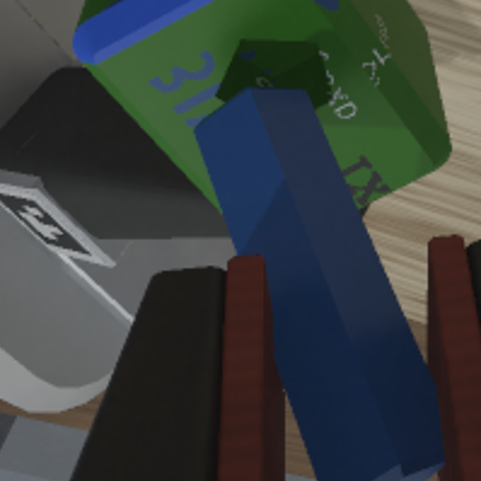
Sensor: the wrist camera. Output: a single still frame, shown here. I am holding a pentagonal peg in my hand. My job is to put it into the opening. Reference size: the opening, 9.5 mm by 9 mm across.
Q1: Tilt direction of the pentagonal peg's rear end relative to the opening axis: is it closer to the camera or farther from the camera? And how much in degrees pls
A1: Farther, 23°
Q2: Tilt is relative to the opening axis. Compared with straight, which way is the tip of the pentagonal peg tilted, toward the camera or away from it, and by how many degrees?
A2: Toward the camera, 23°
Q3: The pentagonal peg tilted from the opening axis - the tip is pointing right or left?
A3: Left
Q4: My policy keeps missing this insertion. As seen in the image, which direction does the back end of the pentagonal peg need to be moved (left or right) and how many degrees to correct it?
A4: Left, 21 degrees
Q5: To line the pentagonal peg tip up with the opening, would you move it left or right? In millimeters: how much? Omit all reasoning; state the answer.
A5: Right, 2.1 mm
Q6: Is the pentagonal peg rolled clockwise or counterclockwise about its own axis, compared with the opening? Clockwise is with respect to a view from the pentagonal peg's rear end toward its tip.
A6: Clockwise
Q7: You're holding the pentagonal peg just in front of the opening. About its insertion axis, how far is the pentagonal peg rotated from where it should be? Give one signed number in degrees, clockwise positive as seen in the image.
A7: +28°
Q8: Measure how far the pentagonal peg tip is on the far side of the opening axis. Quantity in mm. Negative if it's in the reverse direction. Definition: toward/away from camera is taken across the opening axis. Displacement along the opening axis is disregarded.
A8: +0.8
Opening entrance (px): (276, 82)
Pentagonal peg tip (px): (248, 111)
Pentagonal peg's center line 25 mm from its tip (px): (378, 441)
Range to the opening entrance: 8.0 cm
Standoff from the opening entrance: 2.6 mm
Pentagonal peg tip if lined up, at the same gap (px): (275, 103)
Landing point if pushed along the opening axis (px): (249, 90)
